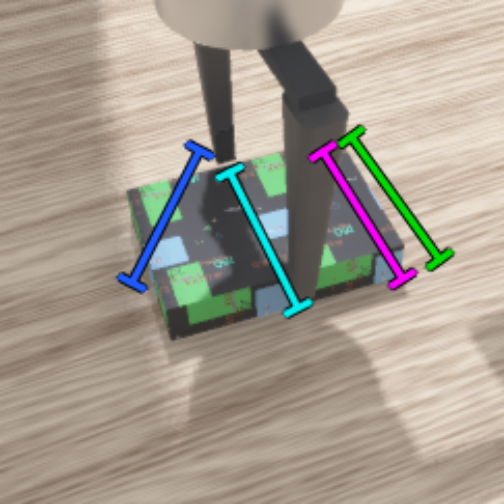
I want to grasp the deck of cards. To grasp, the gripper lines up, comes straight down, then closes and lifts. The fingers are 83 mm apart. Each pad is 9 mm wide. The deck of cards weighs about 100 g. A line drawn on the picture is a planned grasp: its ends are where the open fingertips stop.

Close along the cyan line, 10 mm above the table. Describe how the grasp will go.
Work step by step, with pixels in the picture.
Open fingertips: [229, 172] and [297, 307]
Way in: clear.
The fingers overlap it by 10 mm from their tips.
Width at the pads: 68 mm
Once gripped, the pads press on it head-on.
Weight: about 100 g
Center of mass: [261, 232], 0 mm horizontally from the middle of where it's gripped
The pads can hold that.
Answer: It's held firmly, and lifts cleanly.
